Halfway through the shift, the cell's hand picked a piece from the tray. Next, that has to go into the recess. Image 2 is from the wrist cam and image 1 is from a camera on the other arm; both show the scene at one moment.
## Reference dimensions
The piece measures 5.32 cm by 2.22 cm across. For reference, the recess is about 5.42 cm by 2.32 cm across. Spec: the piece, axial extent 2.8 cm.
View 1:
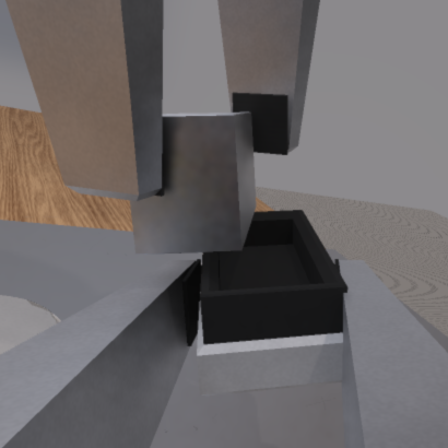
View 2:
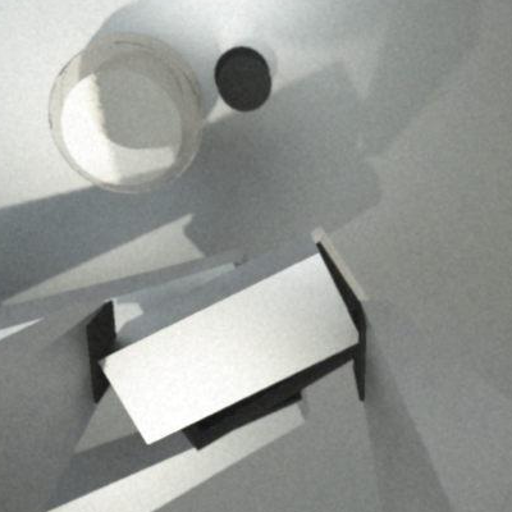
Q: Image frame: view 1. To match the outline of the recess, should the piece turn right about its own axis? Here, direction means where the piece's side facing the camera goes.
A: Yes
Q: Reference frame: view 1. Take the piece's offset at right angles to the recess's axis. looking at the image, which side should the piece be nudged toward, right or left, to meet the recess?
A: right
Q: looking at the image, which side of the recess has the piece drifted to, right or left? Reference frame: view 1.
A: left
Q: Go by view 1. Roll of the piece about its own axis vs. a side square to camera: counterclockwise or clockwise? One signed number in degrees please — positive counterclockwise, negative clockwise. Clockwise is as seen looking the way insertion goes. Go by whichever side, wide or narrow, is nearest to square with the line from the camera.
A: -9
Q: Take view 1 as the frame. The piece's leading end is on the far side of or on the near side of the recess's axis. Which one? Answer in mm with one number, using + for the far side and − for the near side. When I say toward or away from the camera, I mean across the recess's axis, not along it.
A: 3.2
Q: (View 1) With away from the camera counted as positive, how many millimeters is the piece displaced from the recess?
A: 3.2 mm
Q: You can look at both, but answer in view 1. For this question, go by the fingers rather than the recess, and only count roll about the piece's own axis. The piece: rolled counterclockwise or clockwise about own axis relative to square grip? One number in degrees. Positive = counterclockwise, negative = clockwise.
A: 26
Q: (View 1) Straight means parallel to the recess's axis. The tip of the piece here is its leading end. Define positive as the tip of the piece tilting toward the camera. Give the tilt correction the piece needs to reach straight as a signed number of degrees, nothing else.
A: -5
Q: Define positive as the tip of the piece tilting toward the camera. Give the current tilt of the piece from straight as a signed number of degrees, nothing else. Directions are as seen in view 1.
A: 5
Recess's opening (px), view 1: (262, 242)
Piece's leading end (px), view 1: (207, 226)
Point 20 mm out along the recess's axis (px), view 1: (260, 166)
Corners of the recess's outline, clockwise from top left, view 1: (217, 216), (292, 212), (326, 279), (218, 286)
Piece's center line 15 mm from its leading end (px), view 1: (203, 168)
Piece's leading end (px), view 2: (236, 314)
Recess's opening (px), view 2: (256, 356)
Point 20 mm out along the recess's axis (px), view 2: (250, 388)
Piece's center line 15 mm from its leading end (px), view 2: (233, 331)
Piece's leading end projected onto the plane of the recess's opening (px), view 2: (237, 309)
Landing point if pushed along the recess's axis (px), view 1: (208, 241)
